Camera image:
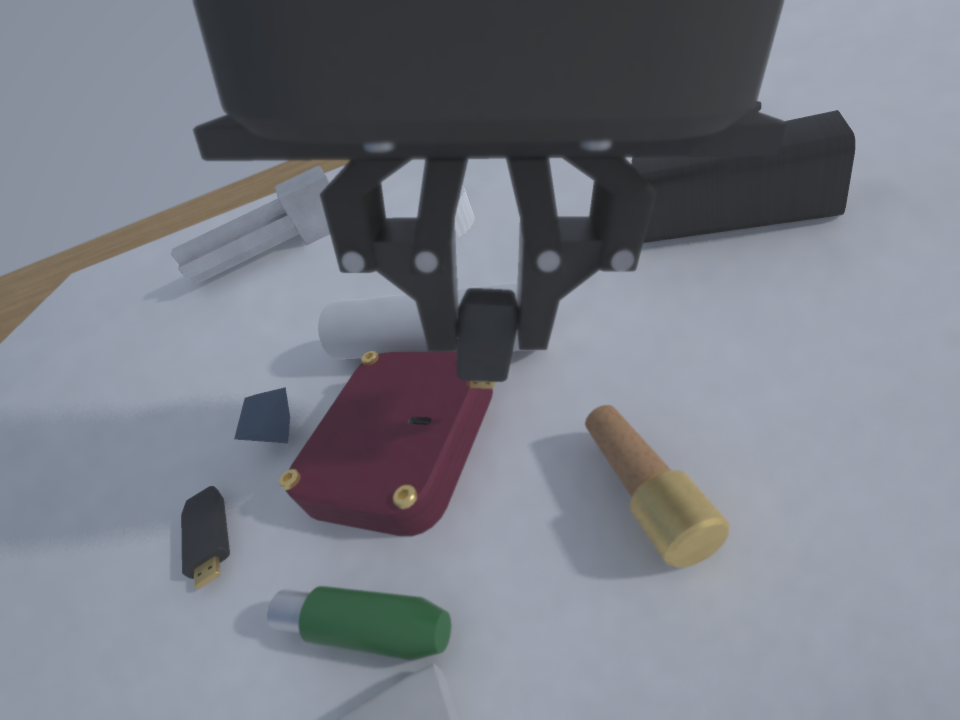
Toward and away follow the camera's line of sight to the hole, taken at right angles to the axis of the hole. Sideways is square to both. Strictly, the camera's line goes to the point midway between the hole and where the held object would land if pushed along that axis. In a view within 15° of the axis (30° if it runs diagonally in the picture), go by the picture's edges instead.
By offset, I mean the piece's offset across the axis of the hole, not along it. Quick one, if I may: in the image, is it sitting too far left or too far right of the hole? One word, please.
right
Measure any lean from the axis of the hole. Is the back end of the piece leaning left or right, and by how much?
Right, 12.6°
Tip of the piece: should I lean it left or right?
Right.
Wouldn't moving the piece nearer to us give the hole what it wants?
No
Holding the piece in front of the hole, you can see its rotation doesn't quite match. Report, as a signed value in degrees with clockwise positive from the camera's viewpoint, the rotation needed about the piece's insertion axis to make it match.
+16.4 degrees
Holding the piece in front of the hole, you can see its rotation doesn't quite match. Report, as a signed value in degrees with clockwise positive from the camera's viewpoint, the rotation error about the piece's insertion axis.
-16.4 degrees
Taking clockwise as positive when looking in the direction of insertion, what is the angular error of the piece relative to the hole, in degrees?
-16.4°
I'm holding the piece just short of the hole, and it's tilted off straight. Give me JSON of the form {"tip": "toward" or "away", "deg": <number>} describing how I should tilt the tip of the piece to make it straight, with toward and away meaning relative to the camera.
{"tip": "toward", "deg": 23.1}
